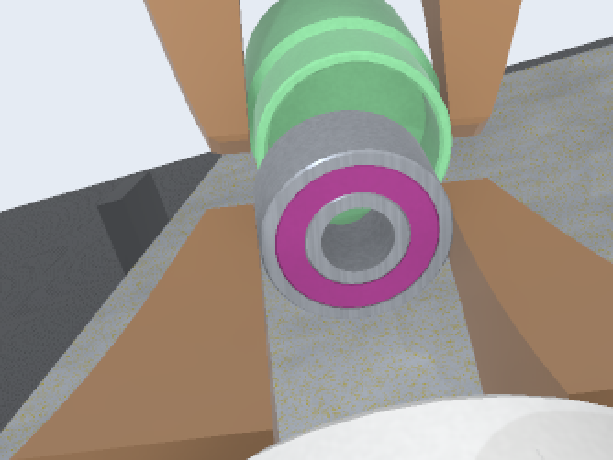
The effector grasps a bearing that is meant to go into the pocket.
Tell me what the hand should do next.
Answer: Tilt the bearing's rear end 5° toward the viewer, pivoting on its leading end. Move the bearing 3.5 mm to the right and 1.0 mm toward the viewer. Then slide it straight in.
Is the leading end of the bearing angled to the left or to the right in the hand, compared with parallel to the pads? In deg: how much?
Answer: Left, 2°
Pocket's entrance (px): (354, 150)
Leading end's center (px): (343, 194)
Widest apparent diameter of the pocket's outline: 174 px
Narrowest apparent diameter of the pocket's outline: 161 px
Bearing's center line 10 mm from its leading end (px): (354, 228)
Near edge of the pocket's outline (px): (332, 68)
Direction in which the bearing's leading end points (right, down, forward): [-0.11, -0.54, 0.83]
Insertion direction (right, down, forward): [-0.06, -0.48, 0.87]
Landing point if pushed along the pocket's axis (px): (334, 161)
